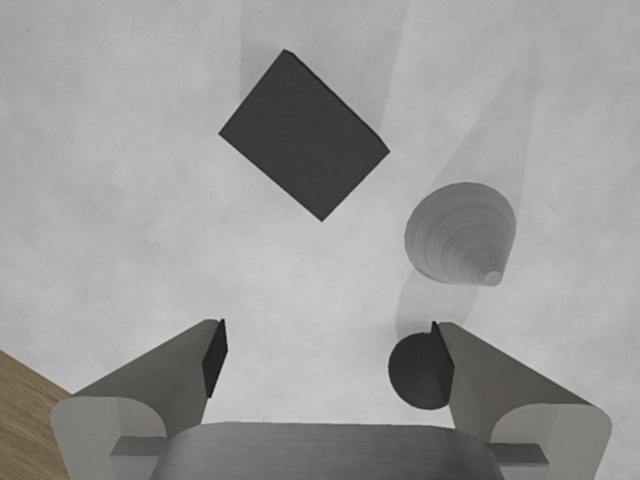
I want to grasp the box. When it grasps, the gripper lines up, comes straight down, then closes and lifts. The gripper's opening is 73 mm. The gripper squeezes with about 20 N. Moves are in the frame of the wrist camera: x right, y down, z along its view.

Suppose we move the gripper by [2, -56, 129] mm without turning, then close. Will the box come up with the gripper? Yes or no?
No

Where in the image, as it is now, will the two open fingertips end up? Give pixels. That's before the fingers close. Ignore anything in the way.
[273, 208] and [380, 208]

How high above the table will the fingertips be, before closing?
27 mm
